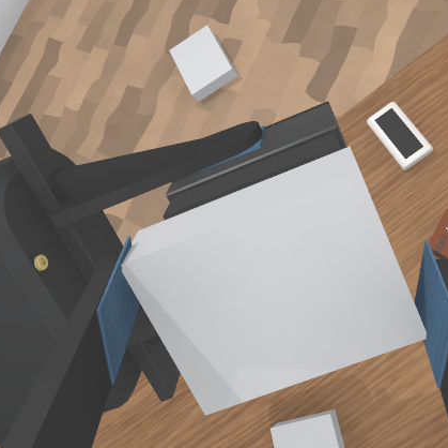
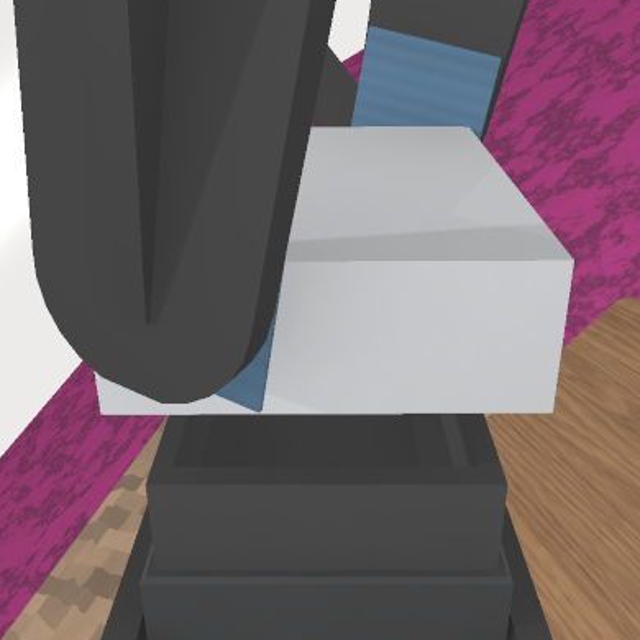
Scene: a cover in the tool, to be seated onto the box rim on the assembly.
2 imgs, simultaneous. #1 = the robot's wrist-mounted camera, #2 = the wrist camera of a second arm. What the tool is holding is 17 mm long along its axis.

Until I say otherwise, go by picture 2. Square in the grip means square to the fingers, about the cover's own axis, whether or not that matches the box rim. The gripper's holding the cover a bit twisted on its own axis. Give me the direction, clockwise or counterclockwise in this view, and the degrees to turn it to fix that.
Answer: Clockwise, 24°
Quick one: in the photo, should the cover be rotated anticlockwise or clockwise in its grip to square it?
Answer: It should be rotated clockwise in its grip.
